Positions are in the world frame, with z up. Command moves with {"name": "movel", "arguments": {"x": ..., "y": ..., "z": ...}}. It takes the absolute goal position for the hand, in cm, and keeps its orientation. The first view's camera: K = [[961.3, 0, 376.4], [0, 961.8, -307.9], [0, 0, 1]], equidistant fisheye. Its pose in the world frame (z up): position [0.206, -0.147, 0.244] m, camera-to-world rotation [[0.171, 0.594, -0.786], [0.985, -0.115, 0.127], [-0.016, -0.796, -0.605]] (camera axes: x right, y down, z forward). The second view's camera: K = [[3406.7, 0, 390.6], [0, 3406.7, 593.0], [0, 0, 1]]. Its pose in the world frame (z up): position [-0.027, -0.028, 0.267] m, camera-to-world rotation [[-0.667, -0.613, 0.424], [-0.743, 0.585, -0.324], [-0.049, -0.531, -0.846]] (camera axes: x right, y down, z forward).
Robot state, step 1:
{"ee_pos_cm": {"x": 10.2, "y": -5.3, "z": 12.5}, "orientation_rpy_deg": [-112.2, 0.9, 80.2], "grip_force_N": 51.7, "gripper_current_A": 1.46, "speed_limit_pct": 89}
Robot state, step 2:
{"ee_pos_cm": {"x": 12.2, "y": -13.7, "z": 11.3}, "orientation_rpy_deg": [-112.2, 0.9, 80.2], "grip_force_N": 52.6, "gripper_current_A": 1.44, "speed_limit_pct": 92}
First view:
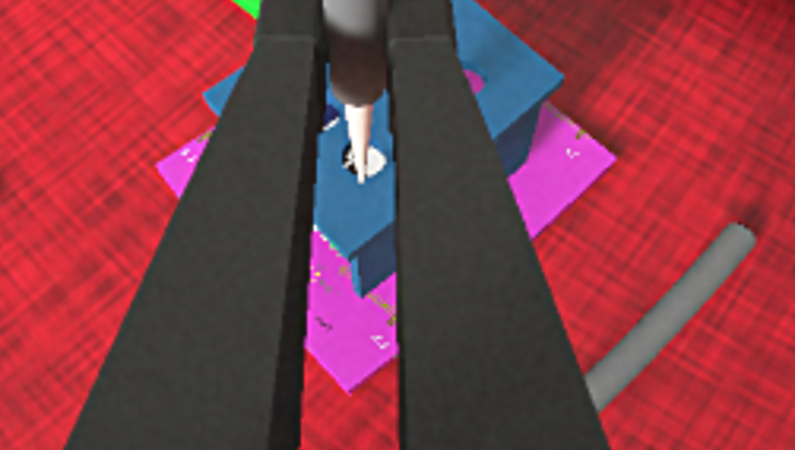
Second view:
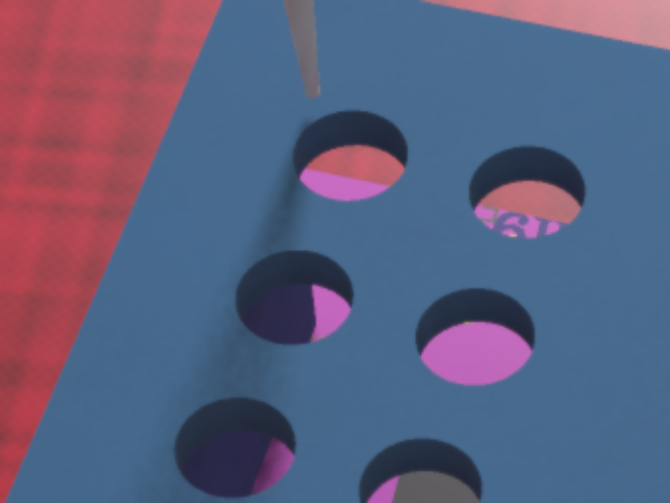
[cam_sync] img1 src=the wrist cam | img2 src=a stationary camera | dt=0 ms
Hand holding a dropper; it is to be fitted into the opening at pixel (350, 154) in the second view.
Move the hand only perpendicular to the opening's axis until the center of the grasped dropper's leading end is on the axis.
{"name": "movel", "arguments": {"x": 11.6, "y": -13.6, "z": 11.3}}
